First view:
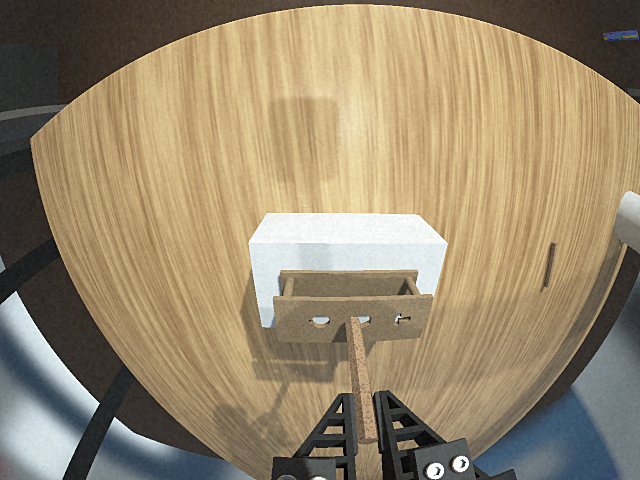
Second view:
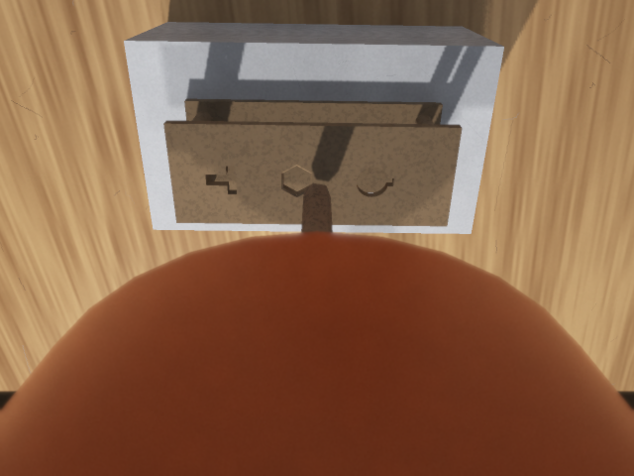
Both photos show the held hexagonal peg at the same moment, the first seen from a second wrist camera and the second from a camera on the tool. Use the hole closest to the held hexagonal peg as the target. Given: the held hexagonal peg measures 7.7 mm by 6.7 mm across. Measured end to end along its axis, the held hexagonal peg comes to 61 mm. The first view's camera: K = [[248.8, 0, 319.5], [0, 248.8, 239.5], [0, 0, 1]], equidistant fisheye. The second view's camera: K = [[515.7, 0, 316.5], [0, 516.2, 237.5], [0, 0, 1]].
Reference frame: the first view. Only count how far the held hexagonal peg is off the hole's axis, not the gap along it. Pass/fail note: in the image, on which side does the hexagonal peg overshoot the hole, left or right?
Left
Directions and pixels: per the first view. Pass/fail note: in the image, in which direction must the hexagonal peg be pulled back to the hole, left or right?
Right
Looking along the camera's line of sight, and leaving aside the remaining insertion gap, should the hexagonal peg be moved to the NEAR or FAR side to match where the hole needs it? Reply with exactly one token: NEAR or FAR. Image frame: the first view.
FAR
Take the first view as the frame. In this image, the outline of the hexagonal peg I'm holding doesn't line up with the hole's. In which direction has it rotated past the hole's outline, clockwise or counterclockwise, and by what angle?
Counterclockwise, 20.1°.
